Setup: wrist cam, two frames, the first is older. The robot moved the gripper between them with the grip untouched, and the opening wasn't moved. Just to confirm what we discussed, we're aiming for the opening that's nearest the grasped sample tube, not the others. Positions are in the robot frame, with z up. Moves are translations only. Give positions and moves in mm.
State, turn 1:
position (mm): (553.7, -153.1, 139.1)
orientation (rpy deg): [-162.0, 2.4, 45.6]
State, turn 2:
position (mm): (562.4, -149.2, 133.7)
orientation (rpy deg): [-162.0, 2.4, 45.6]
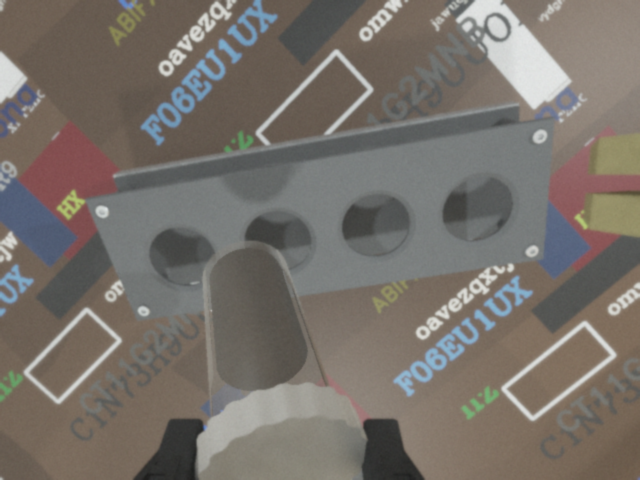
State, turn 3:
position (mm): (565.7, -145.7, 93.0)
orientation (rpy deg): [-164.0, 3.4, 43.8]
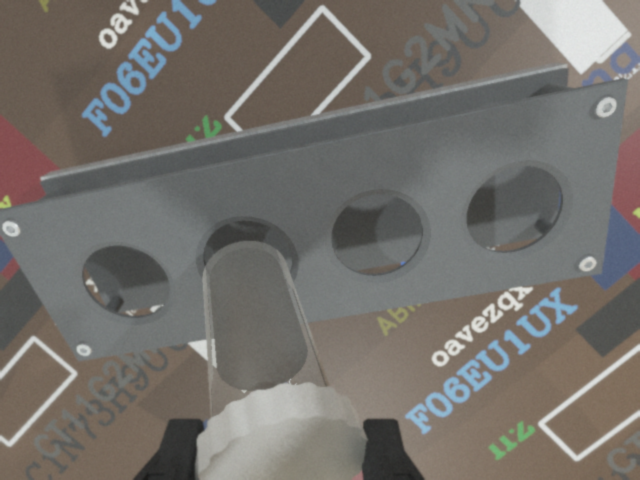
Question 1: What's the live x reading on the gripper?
565.7
